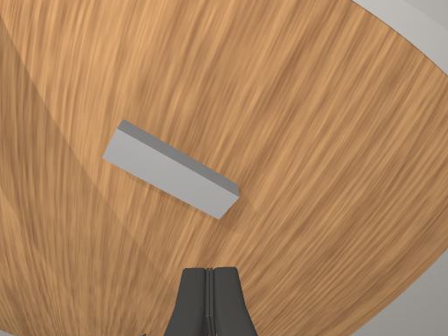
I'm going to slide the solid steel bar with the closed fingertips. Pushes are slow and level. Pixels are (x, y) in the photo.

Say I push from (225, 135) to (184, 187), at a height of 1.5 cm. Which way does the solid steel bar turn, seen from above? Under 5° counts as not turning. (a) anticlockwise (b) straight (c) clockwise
c
